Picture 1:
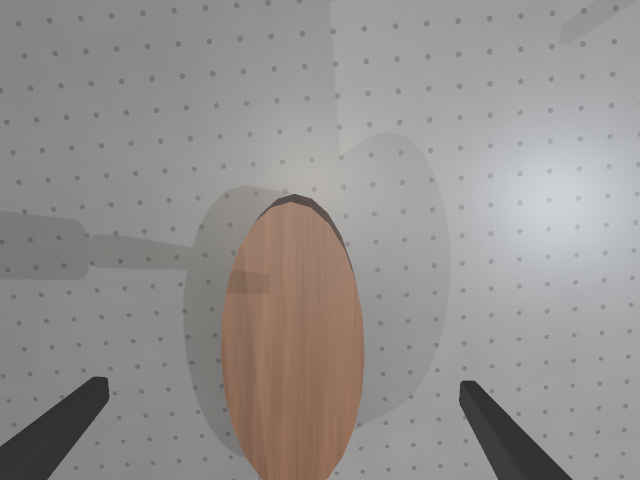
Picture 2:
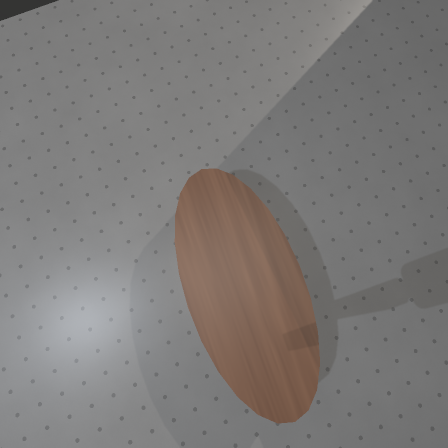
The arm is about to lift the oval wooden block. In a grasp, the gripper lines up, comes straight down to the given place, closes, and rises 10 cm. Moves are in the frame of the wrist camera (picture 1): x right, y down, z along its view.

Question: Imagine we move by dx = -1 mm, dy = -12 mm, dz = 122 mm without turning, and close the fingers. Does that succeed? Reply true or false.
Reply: true

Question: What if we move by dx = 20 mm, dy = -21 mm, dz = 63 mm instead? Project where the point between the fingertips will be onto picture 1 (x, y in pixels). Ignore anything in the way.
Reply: (338, 298)

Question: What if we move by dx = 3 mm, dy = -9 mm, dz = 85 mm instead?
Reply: (302, 318)

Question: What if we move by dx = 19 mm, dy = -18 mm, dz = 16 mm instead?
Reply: (341, 323)

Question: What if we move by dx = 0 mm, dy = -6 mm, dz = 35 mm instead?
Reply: (291, 346)
